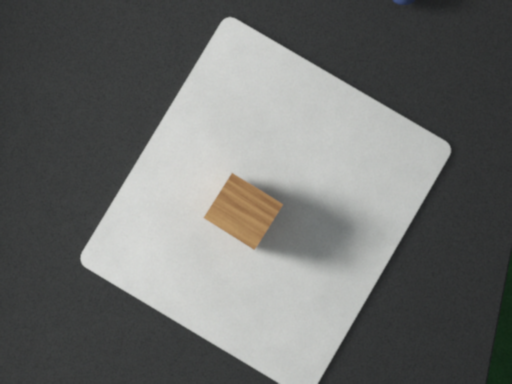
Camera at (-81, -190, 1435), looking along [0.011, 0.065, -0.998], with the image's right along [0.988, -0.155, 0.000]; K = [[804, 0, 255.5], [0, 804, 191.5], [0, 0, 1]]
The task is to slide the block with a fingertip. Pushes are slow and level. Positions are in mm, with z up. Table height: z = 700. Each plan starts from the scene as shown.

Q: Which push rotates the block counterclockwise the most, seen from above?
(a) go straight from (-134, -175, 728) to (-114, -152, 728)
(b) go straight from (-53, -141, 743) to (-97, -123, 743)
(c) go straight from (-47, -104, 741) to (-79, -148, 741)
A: (b)
